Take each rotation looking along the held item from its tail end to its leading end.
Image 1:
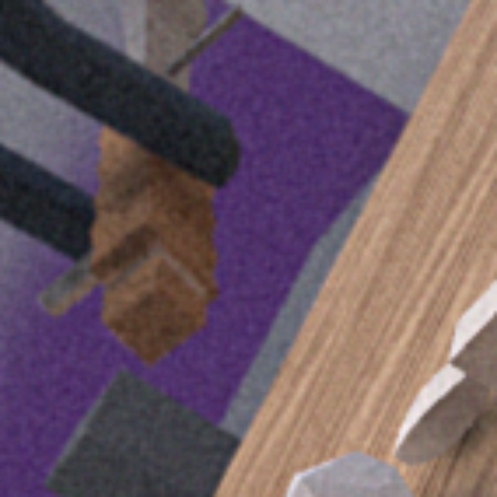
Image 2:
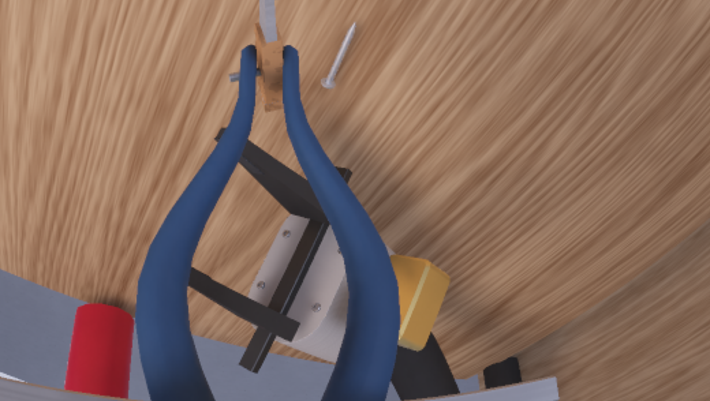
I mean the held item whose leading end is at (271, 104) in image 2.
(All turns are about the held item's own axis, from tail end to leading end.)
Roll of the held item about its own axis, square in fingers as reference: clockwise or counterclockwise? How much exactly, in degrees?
15 degrees counterclockwise
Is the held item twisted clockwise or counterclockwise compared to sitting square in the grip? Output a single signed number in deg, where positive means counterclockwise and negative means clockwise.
15
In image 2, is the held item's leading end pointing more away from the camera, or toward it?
Away
